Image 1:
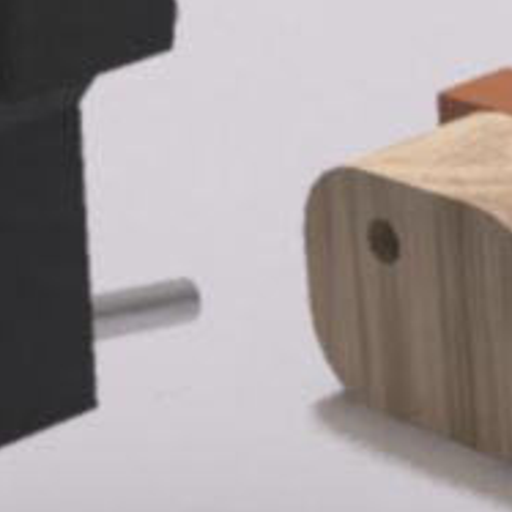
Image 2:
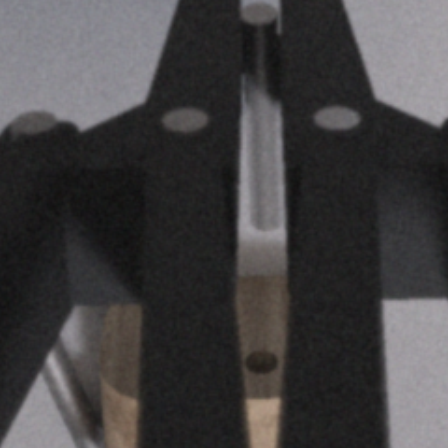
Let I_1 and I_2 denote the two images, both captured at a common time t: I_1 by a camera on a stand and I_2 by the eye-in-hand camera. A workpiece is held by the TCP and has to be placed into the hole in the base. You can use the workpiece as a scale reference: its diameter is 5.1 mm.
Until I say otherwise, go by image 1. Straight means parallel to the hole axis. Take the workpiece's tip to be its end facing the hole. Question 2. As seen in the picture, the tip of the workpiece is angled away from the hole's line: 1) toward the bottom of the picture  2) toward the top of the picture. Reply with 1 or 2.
1
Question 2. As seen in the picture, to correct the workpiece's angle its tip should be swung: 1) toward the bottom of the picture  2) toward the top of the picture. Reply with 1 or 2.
2
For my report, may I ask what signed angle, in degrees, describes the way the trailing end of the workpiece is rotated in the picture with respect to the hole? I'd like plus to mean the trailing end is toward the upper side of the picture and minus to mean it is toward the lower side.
+8°
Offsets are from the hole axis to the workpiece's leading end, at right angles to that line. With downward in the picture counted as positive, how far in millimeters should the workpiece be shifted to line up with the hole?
+2.1 mm
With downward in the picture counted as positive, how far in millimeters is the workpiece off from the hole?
-2.1 mm
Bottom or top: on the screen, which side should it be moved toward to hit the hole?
bottom
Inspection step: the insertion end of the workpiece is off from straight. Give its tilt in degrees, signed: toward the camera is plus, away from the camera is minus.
-6°
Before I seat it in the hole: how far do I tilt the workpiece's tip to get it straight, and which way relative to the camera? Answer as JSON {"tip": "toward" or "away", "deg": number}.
{"tip": "toward", "deg": 6}
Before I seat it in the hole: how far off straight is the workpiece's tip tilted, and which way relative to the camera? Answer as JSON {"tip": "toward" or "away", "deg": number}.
{"tip": "away", "deg": 6}
